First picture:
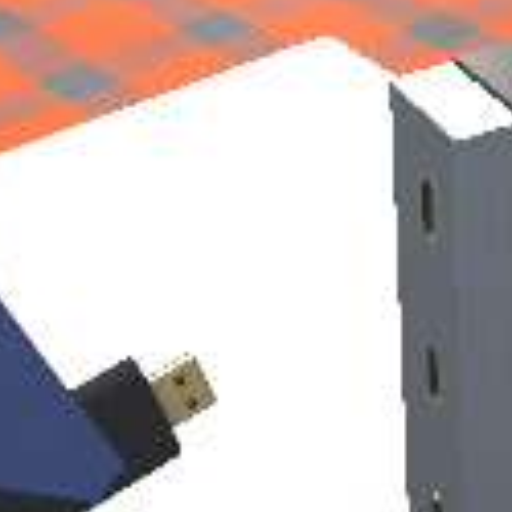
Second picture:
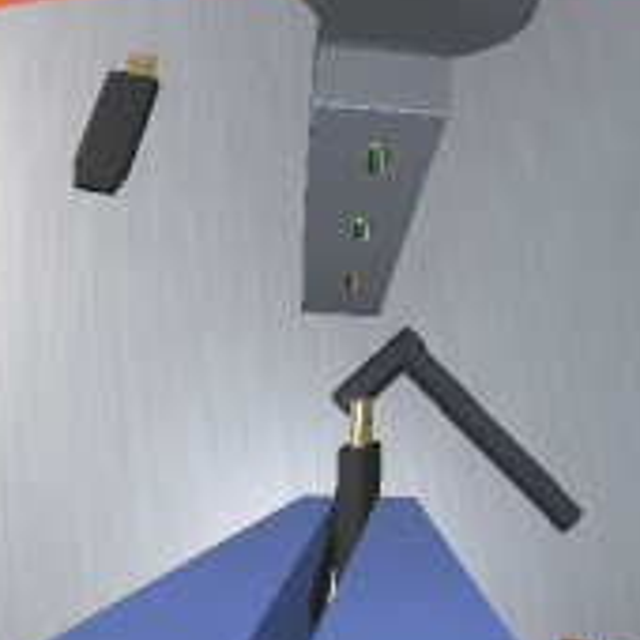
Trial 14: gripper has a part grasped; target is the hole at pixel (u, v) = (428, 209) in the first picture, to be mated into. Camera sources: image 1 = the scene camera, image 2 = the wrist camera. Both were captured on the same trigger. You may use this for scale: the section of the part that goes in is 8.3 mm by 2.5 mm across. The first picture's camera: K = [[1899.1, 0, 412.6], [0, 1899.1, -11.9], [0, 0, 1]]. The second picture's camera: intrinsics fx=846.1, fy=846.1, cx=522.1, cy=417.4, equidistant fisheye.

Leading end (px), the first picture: (205, 375)
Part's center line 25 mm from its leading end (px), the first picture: (33, 478)
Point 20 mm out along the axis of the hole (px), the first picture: (293, 251)
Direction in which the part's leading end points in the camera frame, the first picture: [0.84, -0.46, 0.29]
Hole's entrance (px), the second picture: (378, 160)
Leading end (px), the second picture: (362, 399)
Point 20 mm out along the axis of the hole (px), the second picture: (371, 284)
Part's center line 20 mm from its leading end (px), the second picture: (358, 526)
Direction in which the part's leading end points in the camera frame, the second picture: [0.05, -1.00, -0.07]
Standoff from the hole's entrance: 34 mm
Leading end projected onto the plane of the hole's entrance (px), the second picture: (371, 200)
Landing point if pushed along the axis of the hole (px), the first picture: (431, 298)
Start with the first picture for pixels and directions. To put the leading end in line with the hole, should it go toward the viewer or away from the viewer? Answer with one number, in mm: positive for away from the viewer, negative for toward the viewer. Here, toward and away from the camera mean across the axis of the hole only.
-8
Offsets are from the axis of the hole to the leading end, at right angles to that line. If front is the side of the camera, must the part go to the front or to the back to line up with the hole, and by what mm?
To the front, 8 mm.
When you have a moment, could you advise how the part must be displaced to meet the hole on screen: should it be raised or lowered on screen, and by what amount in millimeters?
Raised, 12 mm
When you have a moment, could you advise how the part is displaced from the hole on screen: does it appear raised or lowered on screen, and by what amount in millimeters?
Lowered, 12 mm
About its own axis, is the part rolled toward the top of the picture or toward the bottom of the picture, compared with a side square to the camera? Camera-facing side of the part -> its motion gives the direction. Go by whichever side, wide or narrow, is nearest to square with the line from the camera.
Down
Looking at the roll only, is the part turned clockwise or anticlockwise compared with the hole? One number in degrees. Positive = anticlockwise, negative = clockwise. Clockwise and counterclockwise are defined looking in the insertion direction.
14
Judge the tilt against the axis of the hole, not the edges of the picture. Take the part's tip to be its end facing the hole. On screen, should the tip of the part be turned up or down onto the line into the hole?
down
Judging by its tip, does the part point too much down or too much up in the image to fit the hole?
up
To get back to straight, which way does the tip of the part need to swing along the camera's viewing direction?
Away from the camera
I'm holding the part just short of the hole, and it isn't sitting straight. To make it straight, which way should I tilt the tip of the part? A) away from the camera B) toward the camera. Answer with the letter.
A
